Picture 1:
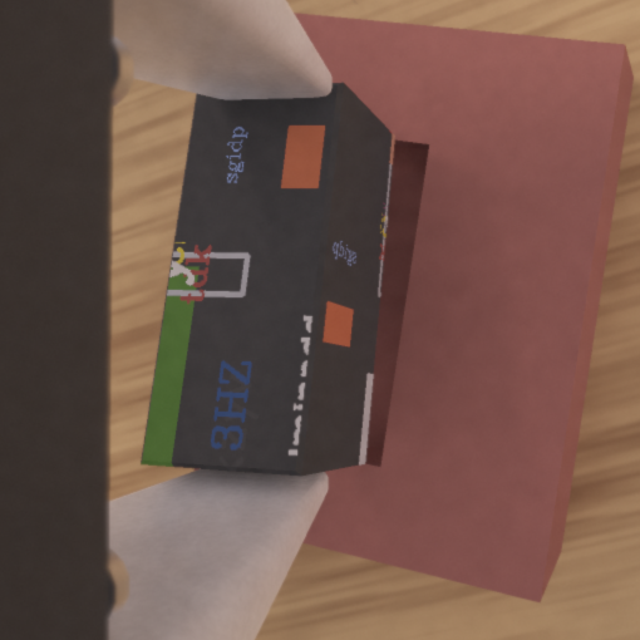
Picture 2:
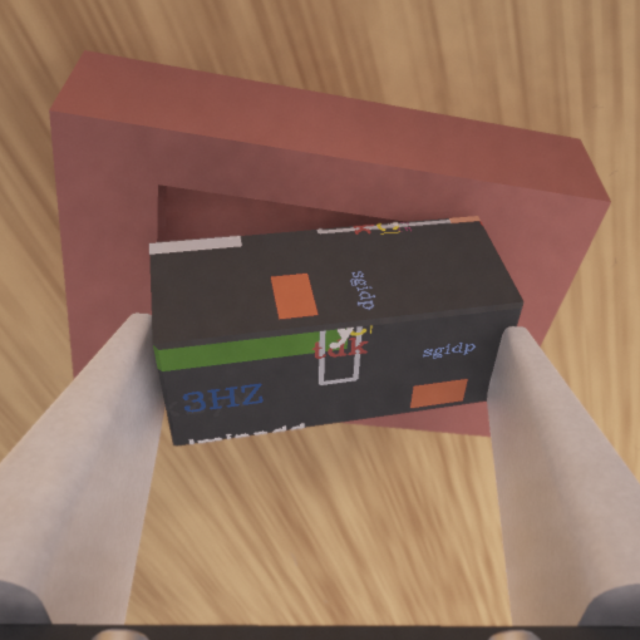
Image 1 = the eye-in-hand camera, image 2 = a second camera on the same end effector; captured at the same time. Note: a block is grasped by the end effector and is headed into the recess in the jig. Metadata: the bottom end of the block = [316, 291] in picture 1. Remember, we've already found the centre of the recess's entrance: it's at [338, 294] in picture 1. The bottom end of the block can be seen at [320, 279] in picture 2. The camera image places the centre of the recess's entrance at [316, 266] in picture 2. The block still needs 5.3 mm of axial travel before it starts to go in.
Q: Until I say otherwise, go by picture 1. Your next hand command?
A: Swing the block's tail end 11° toward the bottom of the picture and 3° further from the camera, pivoting on its leading end. Twist it 8° clockwise, as seen from its tail end. Move the block 0.8 mm toward the bottom of the picture and 1.2 mm nearer to the camera. Then slide it straight in.
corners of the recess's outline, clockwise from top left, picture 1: [298, 127], [429, 144], [380, 467], [251, 438]
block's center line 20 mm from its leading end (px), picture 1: [252, 269]
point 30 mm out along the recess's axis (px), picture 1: [234, 303]
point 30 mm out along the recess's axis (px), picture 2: [313, 394]
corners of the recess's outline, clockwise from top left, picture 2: [157, 184], [483, 233], [446, 332], [156, 297]
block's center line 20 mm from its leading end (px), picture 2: [343, 366]
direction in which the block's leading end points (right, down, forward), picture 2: [-0.24, -0.69, 0.68]
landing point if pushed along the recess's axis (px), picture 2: [320, 260]
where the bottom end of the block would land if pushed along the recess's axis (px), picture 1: [331, 290]
